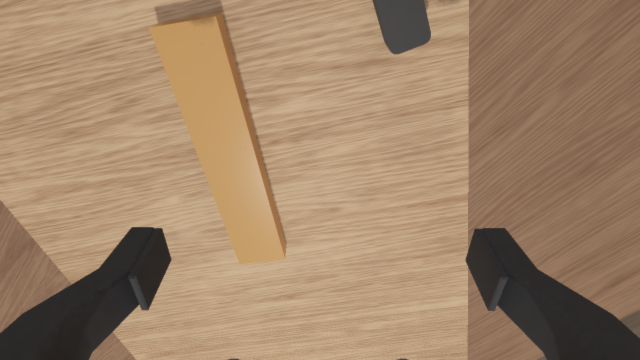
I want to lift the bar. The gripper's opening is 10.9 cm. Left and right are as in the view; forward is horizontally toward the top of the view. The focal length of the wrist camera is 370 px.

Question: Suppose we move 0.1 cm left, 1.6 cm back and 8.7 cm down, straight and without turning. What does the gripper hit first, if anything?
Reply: Nothing

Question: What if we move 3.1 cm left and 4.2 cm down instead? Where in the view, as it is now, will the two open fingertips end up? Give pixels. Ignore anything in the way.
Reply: (131, 180) and (370, 181)
